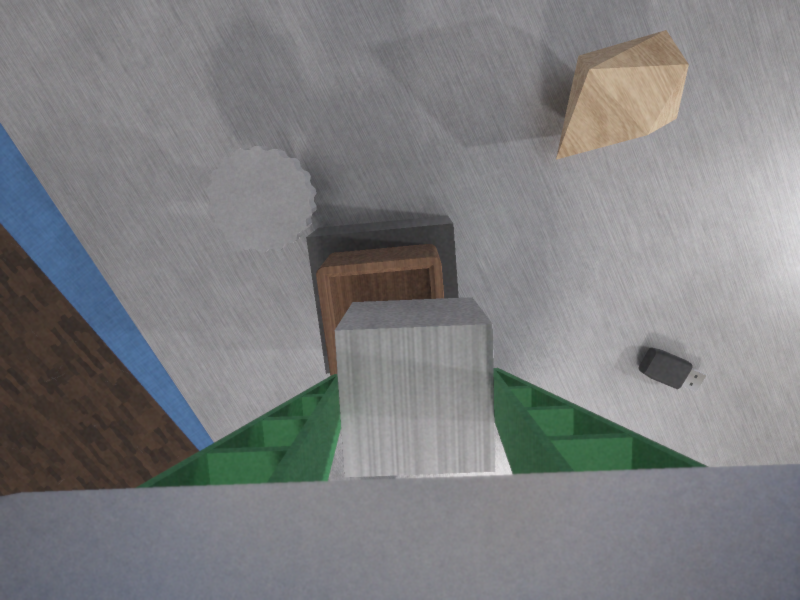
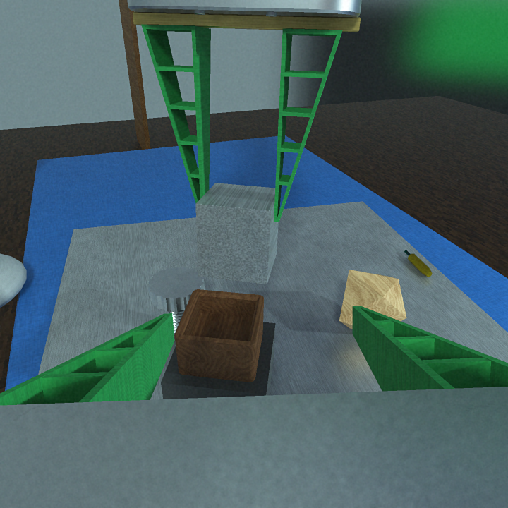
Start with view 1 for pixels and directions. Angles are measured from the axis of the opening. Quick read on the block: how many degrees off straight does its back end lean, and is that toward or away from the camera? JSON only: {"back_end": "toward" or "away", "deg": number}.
{"back_end": "toward", "deg": 6}
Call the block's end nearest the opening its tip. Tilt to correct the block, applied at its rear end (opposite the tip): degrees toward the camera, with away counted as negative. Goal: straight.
-6°
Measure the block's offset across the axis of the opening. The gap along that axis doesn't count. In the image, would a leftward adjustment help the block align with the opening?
Yes
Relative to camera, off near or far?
Near
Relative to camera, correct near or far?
Far
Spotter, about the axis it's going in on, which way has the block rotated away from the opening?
Clockwise
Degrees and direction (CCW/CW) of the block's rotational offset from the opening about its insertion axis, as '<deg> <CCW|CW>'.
3 CW
